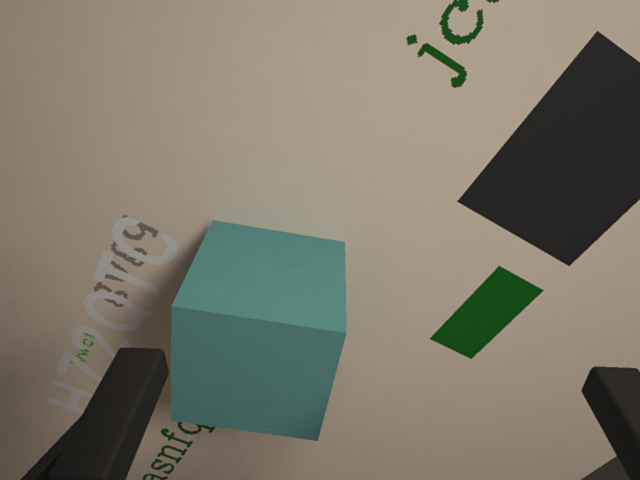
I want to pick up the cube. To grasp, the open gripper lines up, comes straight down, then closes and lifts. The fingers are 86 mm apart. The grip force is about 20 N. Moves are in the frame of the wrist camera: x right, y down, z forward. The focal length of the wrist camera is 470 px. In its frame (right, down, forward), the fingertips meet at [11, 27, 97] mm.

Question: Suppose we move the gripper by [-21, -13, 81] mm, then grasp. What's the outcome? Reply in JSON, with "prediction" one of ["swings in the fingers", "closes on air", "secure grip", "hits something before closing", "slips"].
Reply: {"prediction": "secure grip"}

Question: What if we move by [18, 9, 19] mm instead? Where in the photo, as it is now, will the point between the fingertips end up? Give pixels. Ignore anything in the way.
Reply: [436, 386]

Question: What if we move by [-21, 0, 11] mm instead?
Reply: [276, 356]
